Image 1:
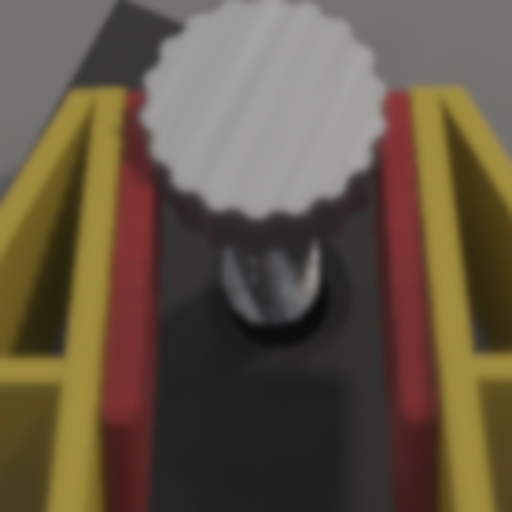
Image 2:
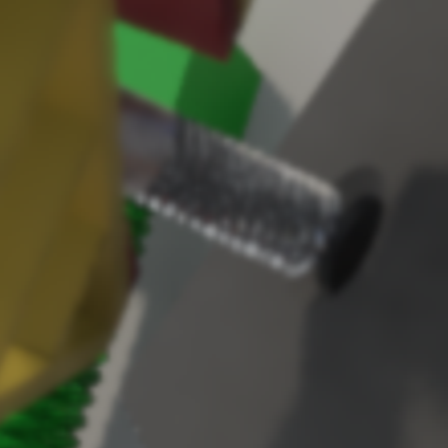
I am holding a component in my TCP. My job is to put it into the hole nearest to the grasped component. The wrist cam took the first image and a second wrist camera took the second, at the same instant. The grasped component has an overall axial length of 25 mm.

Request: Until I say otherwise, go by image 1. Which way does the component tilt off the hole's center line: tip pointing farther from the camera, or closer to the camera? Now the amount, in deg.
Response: closer, 4 degrees
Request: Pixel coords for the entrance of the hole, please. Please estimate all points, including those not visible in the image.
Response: (278, 292)
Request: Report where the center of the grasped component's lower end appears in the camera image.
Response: (271, 284)
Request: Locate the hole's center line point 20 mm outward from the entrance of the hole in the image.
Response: (278, 176)
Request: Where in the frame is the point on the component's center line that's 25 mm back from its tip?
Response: (264, 106)
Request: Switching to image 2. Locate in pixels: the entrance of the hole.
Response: (336, 237)
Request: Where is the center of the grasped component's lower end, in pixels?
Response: (314, 233)
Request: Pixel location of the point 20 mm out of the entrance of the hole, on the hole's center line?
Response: (64, 91)
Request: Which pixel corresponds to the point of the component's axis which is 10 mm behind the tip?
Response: (174, 165)
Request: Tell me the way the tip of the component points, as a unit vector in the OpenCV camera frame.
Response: [0.83, 0.39, 0.38]
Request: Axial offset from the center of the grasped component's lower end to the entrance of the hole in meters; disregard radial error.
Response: 0.0015 m
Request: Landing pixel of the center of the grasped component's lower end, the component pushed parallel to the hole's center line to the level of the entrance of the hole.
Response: (333, 243)
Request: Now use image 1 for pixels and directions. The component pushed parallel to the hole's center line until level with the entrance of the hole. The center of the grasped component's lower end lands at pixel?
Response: (272, 292)
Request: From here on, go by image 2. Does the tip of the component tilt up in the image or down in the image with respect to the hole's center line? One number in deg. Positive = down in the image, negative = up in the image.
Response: -2
